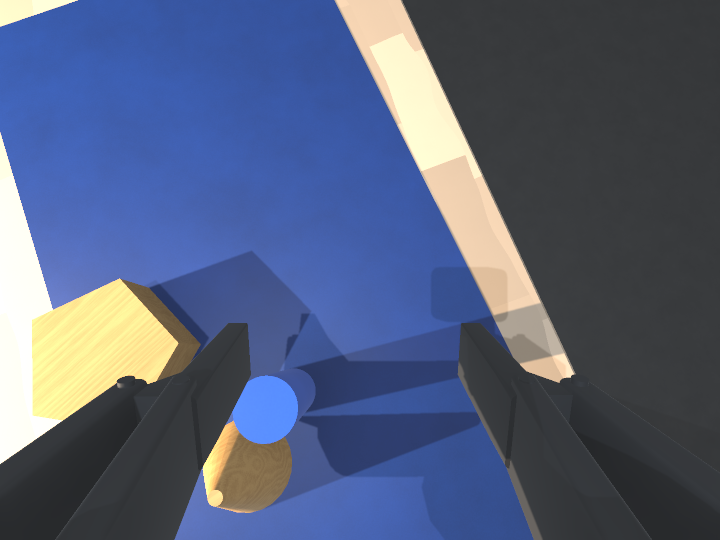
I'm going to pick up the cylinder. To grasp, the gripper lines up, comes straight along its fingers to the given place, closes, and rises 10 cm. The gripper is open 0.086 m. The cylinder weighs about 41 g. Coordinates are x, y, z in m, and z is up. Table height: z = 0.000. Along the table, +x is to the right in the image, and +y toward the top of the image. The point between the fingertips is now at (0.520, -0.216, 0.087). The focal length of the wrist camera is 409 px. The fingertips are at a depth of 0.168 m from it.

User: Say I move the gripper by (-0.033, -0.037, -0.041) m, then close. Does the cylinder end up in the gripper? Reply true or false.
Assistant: true

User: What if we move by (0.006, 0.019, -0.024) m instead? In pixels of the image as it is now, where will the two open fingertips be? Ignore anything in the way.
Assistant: (277, 309) and (457, 309)

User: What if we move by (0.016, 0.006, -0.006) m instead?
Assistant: (290, 335) and (492, 334)
